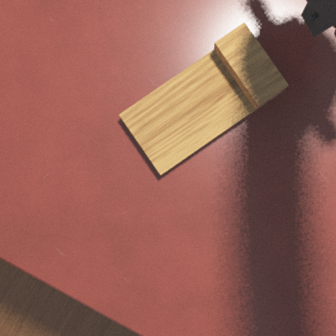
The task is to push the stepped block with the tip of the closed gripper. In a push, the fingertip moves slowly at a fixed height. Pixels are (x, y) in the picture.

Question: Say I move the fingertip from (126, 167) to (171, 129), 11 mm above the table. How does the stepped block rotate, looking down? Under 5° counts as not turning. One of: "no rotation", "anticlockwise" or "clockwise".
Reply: no rotation
